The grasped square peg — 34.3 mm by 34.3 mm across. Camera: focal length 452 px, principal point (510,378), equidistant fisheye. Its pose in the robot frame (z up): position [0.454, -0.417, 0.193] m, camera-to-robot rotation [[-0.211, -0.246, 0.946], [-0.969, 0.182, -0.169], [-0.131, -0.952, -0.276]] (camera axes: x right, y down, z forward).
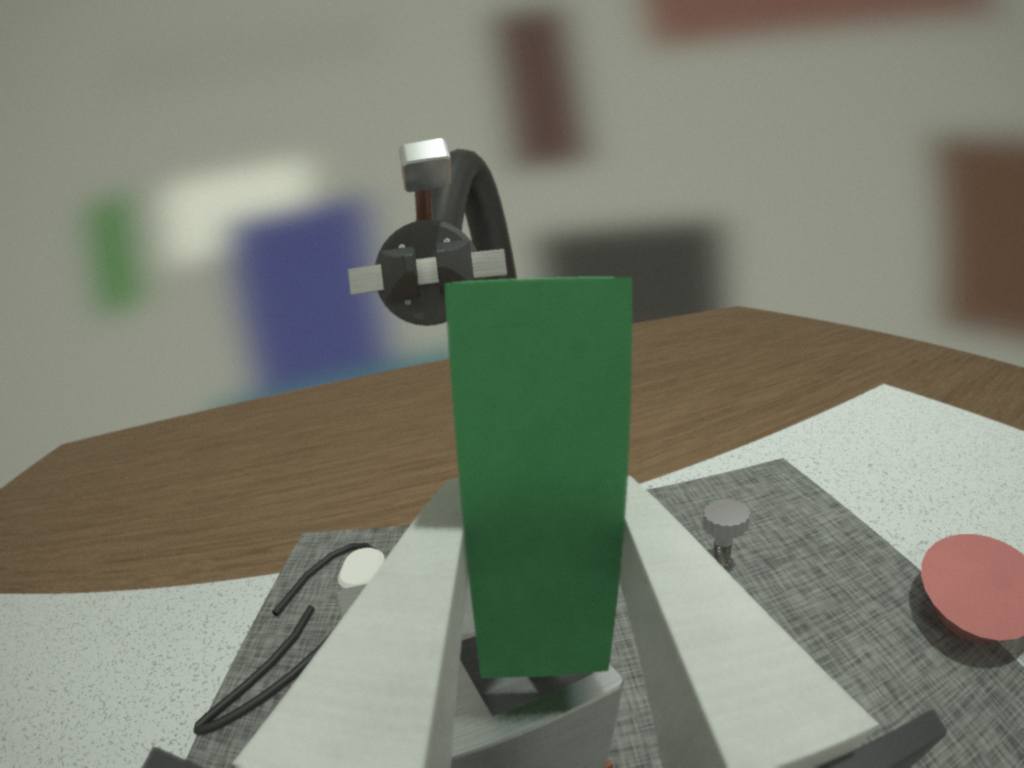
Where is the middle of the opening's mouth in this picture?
(519,660)

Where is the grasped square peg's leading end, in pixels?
(541,633)

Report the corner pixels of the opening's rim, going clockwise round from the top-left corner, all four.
(451,643), (540,612), (593,673), (492,716)

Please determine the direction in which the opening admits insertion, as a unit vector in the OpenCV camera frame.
[0.04, 0.97, 0.24]

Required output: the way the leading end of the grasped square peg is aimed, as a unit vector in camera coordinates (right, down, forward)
[0.04, 0.97, 0.22]

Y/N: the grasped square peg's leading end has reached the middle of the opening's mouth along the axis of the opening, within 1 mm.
No

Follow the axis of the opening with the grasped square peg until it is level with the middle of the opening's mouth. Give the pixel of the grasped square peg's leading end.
(542,667)

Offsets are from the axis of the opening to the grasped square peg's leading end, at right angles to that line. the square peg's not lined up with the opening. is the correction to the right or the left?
to the left

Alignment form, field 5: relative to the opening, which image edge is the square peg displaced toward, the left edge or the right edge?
Right edge

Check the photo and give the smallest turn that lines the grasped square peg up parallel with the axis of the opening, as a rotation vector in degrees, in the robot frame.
[0, -1, 0]

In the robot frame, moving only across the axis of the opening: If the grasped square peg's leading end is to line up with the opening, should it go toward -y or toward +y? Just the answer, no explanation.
+y

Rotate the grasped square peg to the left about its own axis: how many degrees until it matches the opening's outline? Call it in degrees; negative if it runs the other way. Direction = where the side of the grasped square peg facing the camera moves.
-26

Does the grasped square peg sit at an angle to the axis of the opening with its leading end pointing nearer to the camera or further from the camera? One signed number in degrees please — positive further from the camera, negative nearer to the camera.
-1

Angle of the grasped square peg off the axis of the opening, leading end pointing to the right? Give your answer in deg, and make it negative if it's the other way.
0

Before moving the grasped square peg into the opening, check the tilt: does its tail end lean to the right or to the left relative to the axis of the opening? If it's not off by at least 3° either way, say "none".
none

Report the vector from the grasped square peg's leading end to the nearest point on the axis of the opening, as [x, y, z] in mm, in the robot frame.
[5.2, 6.2, 0.5]

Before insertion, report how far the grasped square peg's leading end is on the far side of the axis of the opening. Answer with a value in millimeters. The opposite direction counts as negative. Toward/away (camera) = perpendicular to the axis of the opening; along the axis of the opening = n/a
-4

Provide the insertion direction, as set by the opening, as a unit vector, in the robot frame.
[-0.02, 0.09, -1.00]

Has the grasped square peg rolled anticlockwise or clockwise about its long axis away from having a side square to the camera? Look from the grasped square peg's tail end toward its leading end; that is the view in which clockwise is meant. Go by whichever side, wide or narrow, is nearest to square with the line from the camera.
Anticlockwise
